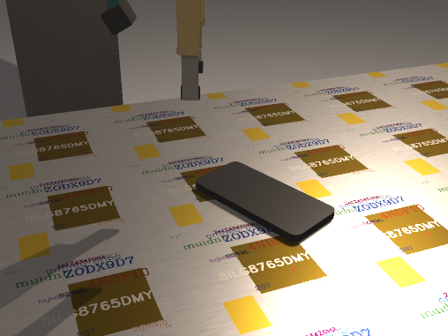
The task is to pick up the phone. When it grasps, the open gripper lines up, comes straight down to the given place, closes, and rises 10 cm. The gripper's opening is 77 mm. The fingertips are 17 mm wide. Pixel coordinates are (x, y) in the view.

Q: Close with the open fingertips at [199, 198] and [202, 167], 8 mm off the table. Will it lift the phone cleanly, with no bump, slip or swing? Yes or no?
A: No
